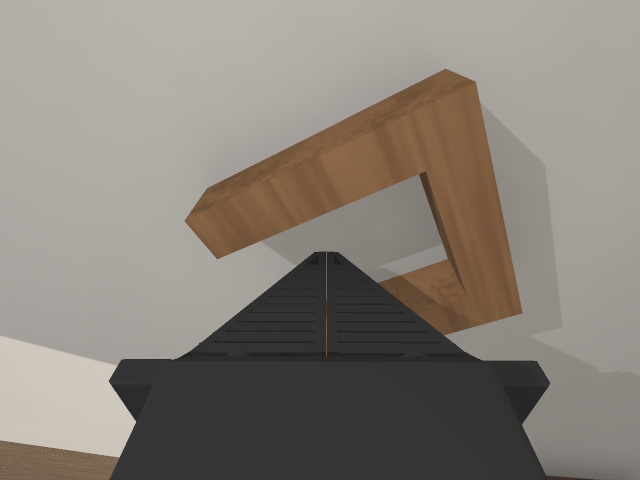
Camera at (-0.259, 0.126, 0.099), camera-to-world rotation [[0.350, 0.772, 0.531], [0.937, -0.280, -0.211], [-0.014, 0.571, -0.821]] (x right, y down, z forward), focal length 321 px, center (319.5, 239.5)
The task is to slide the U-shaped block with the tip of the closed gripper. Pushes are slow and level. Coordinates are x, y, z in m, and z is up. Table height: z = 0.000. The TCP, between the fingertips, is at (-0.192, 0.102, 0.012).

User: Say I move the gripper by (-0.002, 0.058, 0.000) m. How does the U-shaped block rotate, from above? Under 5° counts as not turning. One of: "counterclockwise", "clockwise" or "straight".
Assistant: straight

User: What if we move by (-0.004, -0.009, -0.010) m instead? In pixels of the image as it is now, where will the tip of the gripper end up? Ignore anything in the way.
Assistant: (300, 246)

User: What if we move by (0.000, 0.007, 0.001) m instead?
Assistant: (344, 262)
